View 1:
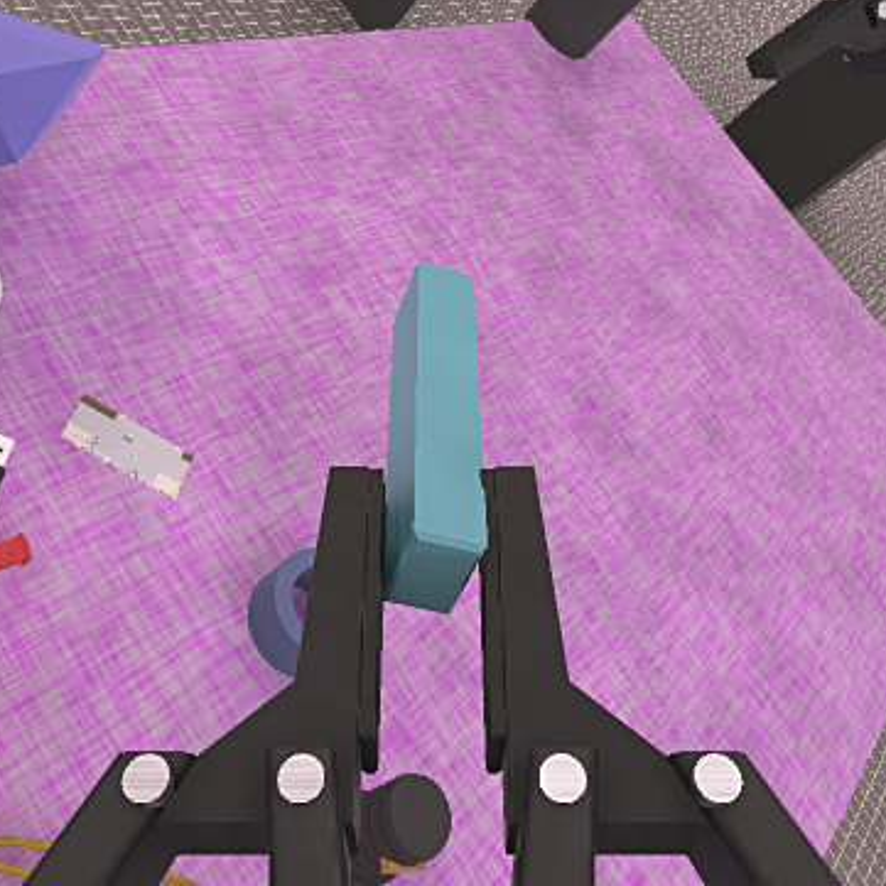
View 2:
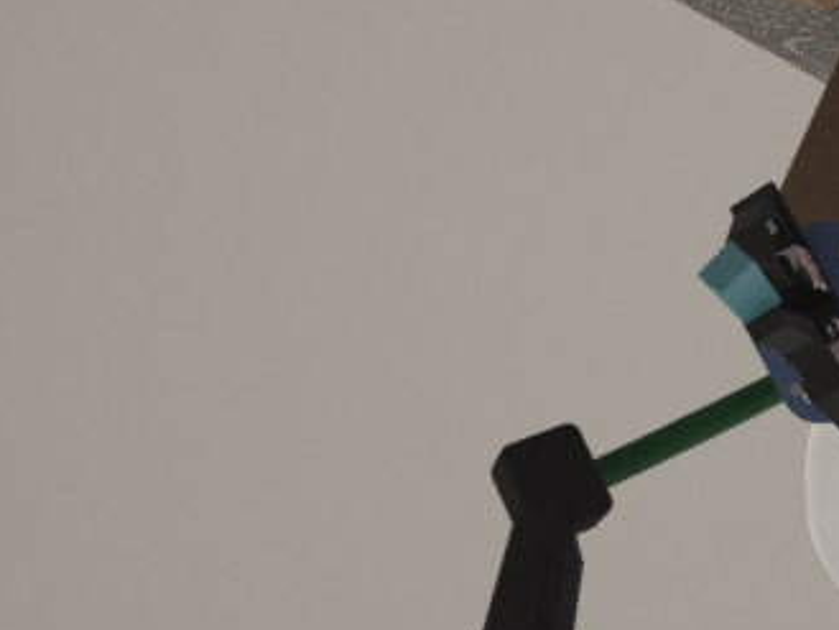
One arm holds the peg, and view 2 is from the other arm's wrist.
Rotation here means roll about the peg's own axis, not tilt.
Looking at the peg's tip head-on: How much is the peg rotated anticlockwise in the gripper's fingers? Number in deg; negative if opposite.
+19
